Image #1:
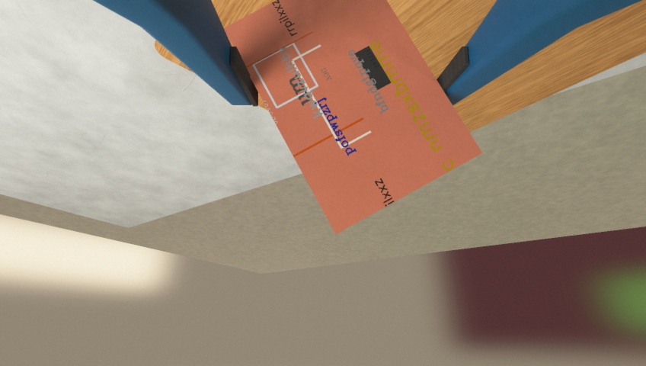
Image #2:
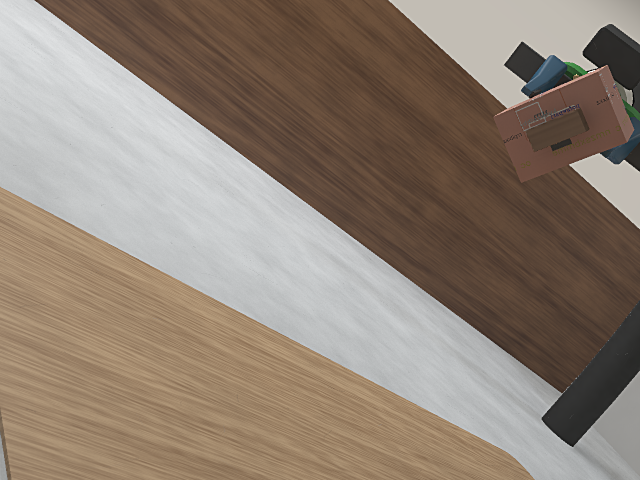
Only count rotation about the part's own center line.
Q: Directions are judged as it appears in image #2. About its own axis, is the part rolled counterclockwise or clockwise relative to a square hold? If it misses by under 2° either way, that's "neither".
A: clockwise

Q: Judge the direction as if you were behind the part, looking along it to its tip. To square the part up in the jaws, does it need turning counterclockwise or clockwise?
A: clockwise
